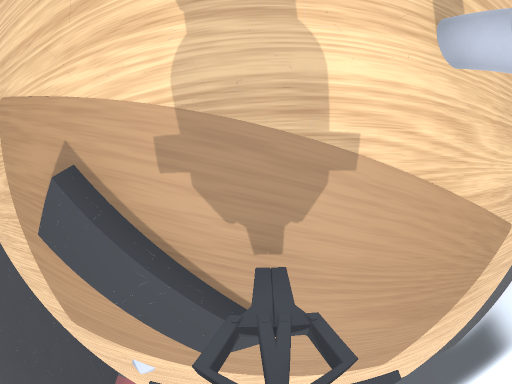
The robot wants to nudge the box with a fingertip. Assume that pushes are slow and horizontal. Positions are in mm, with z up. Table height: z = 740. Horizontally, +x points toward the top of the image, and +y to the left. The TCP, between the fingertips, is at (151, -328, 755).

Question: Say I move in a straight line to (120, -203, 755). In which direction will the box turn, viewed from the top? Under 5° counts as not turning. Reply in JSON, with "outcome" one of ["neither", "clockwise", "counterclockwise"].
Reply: {"outcome": "counterclockwise"}

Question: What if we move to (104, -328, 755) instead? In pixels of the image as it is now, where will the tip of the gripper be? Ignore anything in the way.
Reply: (268, 311)

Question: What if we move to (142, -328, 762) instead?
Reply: (270, 291)

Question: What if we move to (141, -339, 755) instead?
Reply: (285, 282)

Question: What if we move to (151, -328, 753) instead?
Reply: (270, 271)

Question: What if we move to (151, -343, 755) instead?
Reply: (292, 273)
